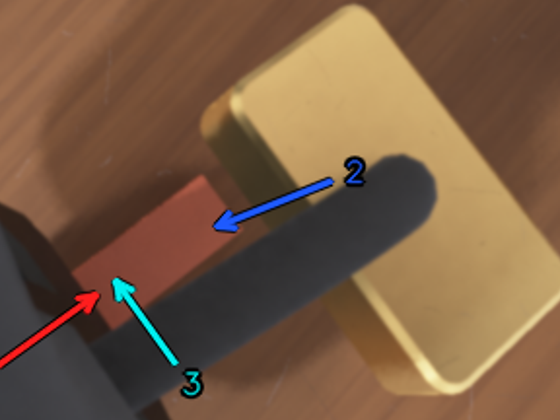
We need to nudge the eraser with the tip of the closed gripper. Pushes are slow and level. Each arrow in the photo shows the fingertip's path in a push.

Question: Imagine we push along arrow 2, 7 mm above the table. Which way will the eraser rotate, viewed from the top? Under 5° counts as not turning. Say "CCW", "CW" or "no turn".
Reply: no turn
